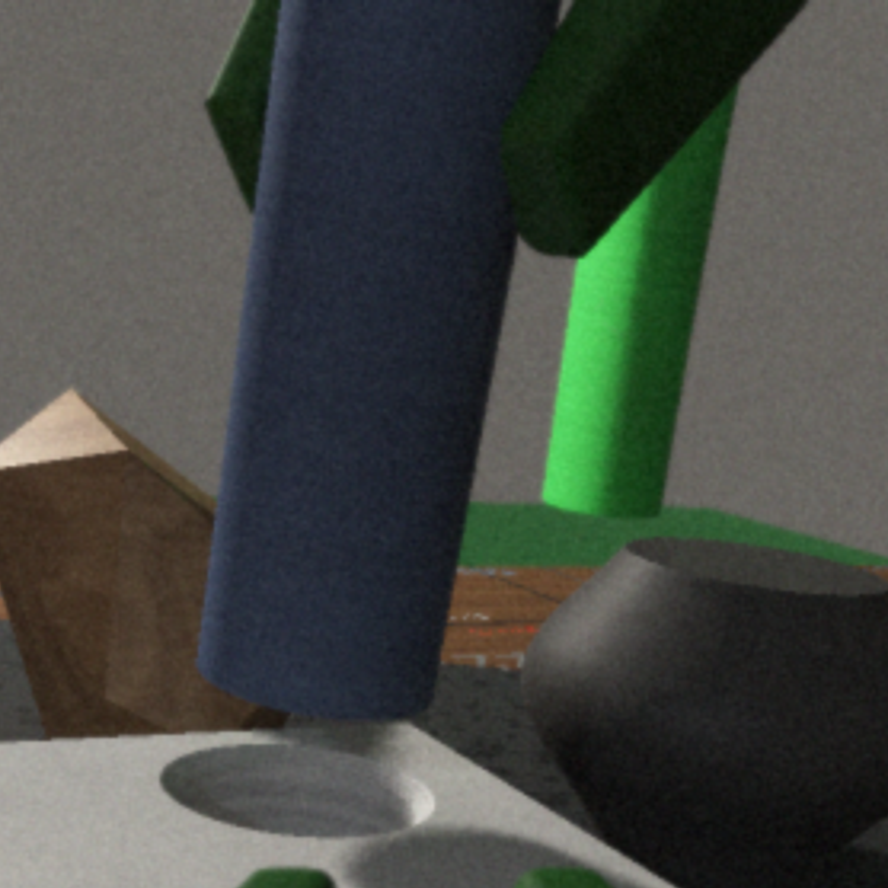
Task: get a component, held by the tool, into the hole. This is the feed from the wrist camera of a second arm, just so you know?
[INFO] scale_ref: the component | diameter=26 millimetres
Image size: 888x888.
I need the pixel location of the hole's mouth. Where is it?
(298, 787)
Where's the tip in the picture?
(316, 678)
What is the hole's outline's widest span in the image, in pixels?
240
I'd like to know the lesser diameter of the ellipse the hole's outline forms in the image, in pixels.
78
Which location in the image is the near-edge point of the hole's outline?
(294, 829)
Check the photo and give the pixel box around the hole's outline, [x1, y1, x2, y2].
[177, 749, 416, 830]
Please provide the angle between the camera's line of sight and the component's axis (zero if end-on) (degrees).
73.0
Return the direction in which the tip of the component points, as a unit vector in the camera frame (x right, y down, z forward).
[-0.17, 0.92, 0.34]
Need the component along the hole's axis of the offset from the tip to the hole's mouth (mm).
13.0
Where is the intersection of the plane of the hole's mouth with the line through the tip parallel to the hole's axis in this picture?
(304, 790)
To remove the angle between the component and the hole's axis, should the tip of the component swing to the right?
Yes
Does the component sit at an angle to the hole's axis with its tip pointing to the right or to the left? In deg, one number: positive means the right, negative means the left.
-3.0
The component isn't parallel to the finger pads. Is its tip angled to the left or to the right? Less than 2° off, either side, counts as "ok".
Left
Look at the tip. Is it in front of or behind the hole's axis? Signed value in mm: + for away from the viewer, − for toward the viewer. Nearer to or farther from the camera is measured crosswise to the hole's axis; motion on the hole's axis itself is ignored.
-1.0
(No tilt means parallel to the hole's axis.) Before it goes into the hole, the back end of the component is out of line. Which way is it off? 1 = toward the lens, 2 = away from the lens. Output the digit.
1
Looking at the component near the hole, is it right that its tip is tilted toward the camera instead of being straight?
No
